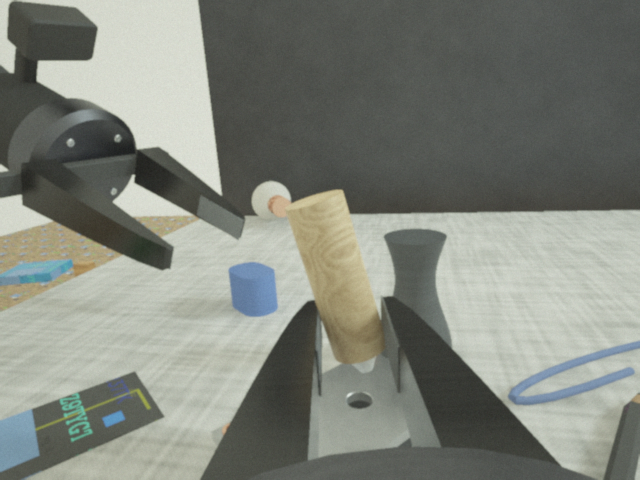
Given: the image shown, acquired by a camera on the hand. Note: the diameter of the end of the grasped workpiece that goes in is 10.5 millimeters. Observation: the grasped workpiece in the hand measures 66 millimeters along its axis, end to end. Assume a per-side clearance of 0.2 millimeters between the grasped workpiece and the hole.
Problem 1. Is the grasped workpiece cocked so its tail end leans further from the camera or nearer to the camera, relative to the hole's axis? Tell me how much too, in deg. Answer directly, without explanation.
Further, 0.1°
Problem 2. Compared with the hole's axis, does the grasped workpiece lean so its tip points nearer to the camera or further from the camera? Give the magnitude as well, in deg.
Nearer, 0.1°
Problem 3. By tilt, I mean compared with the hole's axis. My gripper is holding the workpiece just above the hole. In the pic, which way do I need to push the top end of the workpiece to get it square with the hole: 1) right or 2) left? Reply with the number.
1
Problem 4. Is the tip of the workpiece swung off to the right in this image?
Yes.
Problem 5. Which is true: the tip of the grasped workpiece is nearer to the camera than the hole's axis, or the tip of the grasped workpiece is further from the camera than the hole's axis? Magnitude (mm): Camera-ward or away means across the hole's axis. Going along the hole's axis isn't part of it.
Nearer, 12.6 mm
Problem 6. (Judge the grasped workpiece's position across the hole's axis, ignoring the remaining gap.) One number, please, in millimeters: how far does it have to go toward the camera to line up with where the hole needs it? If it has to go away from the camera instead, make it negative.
-12.6 mm
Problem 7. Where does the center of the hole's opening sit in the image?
(359, 399)
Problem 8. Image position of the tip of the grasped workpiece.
(366, 368)
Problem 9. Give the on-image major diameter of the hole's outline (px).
26 px
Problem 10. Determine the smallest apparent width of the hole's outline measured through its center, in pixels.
16 px
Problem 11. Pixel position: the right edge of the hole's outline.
(372, 399)
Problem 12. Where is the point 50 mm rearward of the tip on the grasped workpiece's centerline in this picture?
(327, 243)
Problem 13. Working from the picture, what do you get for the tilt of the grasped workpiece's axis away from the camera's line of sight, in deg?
58.9°
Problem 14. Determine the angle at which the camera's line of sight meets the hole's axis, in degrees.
54.2°
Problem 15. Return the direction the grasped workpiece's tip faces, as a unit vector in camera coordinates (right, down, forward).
[0.29, 0.93, 0.23]
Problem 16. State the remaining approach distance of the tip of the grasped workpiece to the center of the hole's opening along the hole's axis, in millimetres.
22.4 mm
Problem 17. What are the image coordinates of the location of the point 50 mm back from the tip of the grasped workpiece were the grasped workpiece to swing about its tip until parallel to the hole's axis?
(361, 237)
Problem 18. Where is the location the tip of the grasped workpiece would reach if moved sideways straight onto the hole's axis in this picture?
(357, 351)
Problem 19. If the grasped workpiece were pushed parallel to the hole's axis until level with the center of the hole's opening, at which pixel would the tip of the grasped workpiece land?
(368, 420)
